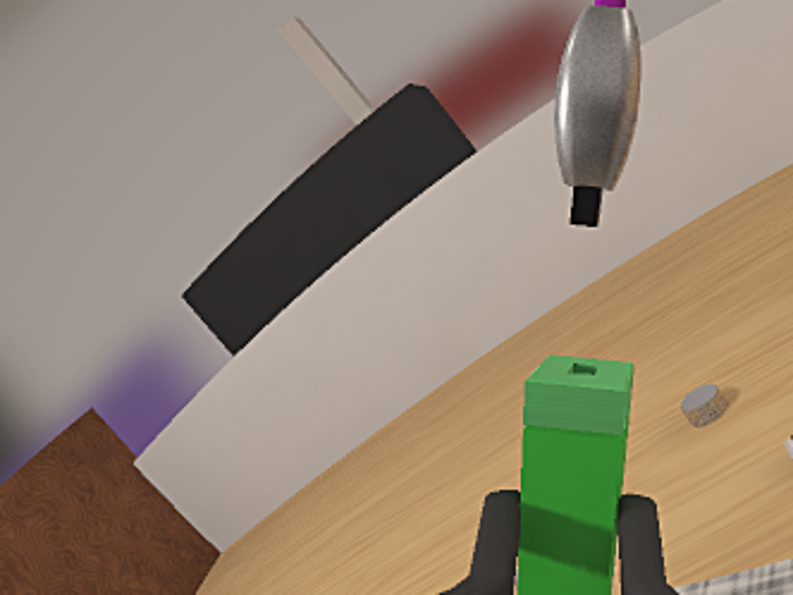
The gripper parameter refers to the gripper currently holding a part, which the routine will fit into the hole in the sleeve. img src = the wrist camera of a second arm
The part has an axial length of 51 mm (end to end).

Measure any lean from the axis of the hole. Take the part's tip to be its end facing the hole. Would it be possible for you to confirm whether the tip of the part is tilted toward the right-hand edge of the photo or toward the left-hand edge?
It is tilted toward the left-hand edge.
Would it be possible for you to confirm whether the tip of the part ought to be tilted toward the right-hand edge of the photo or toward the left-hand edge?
It ought to be tilted toward the right-hand edge.
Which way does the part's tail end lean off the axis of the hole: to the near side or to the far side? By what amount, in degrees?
0°
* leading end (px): [584, 225]
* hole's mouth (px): [583, 369]
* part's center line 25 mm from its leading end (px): [607, 41]
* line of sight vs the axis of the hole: 77°
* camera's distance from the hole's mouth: 9.2 cm
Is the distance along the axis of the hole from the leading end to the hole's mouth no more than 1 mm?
no
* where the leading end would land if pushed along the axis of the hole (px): [575, 368]
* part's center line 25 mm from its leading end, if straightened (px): [596, 40]
